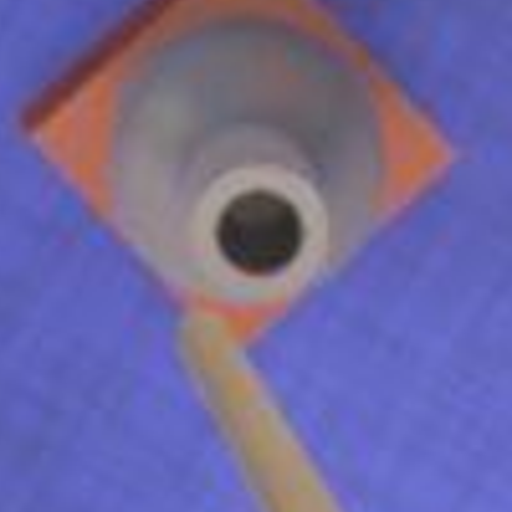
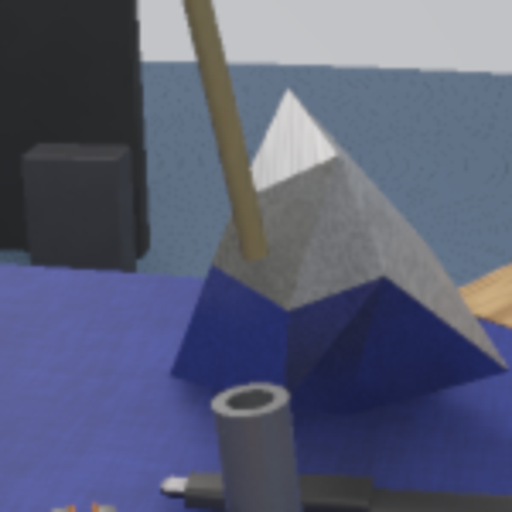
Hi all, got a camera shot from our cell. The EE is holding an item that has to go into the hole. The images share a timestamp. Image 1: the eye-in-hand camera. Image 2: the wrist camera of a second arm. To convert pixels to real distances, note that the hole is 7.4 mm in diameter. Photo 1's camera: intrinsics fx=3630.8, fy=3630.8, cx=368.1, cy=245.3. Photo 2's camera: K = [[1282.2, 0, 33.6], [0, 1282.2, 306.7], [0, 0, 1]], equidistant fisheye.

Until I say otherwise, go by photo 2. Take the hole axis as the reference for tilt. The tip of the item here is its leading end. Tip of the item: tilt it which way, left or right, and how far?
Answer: 4° to the left

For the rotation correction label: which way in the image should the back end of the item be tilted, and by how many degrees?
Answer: Right, 4°

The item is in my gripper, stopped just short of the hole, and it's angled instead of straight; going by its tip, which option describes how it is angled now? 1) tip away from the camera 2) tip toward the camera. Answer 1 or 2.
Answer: 1

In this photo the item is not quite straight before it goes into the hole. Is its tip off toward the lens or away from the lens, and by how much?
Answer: Away from the lens, 2°

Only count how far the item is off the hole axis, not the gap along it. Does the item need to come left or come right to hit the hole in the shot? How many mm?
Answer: Left, 3.6 mm

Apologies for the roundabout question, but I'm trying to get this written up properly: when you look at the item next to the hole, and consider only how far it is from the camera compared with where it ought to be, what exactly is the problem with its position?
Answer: It's too far from the camera

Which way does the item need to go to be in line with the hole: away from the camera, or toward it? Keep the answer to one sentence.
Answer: It needs to go toward the camera.
